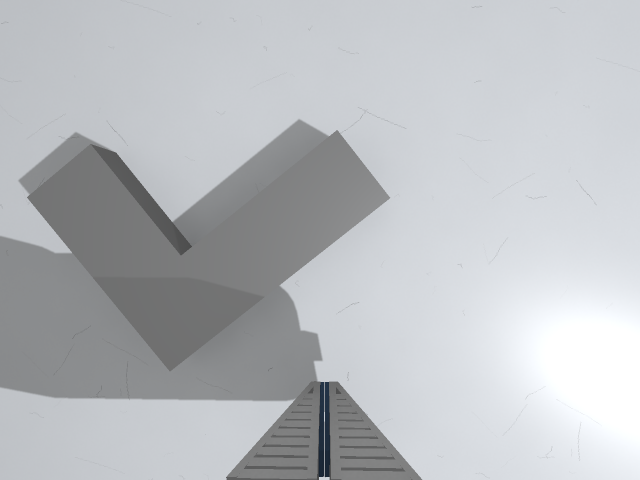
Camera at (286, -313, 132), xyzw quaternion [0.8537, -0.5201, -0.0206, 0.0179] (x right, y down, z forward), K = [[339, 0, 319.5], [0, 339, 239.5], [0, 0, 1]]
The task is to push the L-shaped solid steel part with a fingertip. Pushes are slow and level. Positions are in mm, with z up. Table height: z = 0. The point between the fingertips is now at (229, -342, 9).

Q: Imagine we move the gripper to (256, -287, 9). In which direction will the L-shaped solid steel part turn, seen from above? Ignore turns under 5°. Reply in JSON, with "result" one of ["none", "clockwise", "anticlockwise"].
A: {"result": "none"}

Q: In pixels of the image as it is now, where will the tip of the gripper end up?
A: (224, 260)
